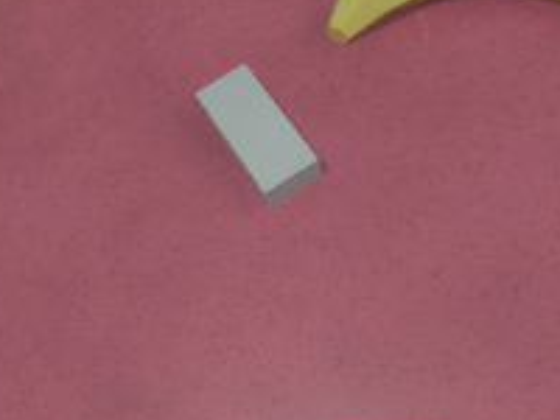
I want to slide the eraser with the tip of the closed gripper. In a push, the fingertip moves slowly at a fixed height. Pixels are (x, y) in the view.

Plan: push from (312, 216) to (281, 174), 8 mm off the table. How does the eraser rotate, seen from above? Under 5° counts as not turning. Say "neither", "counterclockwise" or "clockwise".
neither
